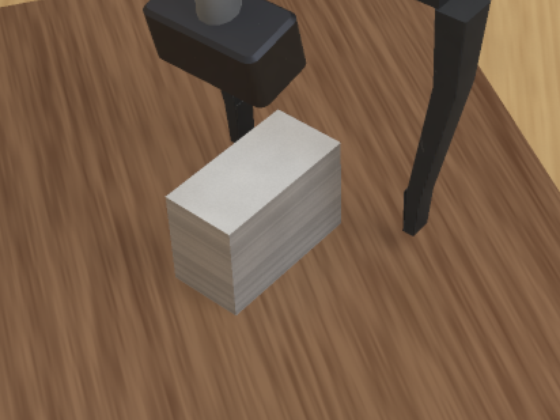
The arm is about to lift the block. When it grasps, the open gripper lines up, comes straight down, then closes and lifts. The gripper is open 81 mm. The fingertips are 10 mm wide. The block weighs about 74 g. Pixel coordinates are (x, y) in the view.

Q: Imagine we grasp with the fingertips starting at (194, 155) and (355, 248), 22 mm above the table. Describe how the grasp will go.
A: It's held firmly, and lifts cleanly.
